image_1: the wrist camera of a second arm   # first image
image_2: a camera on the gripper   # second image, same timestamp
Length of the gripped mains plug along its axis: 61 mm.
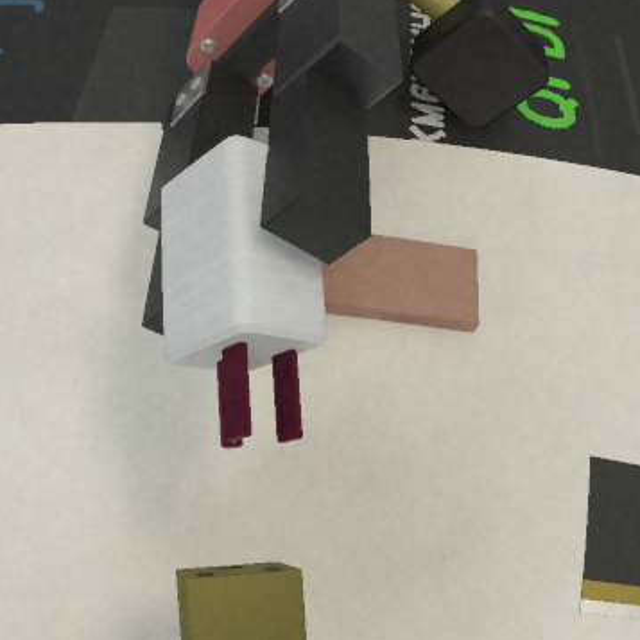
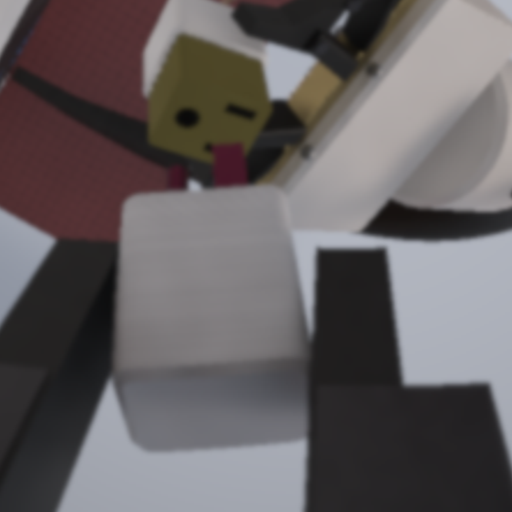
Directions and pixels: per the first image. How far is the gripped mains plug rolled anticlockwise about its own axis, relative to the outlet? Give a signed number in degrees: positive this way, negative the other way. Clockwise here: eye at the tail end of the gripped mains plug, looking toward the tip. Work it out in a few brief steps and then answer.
Across its tip, its midline runs from (220, 442) to (276, 444)
Matched to the outlet, that would run from (214, 444) to (283, 442)
So it's rolled about 28° anticlockwise
Answer: 28

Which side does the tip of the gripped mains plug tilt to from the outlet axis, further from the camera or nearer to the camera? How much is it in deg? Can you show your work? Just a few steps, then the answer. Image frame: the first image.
Tip at (249, 443)
50 mm back along its center line: (236, 215)
If it were straight, that would be at (233, 210)
The difference has a component of 4.0 px further from the camera
At about 1.79 px/mm, that's 4.0 / 1.79 = 2.2 mm
Its tail end leans asin(2.2 / 50) = 3° that way, so its tip points nearer to the camera
Answer: nearer, 3 degrees

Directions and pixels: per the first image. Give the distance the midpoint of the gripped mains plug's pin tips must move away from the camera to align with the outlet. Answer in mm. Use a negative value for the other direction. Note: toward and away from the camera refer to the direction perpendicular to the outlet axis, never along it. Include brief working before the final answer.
The first image: tip at (249, 443), outlet at (234, 569)
The second image: tip at (205, 171), outlet at (210, 125)
Let g be the gap along the axis, d the offset away from the first image's camera, and s the offset to the right in the first image
s ≈ 4.5 mm
In the first image it looks 24.9 mm out along the axis: 1.0 g + 0.09 d = 24.9
In the second image it looks -1.9 mm across the axis (right is positive): -0.8 d + 0.6 s = -1.9
Solving: g = 24.4 mm, d = 5.7 mm
Answer: -5.7
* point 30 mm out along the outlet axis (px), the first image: (224, 414)
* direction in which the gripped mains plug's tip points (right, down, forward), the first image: [0.06, 0.99, -0.16]
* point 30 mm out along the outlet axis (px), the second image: (218, 212)
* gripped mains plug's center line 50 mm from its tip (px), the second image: (215, 361)
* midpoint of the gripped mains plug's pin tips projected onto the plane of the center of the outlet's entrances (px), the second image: (199, 102)
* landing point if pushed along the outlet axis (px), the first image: (257, 565)

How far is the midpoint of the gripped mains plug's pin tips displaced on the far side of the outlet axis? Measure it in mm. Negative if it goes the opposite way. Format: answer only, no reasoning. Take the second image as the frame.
-7.0

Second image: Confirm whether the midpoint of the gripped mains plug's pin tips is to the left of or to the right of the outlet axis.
left
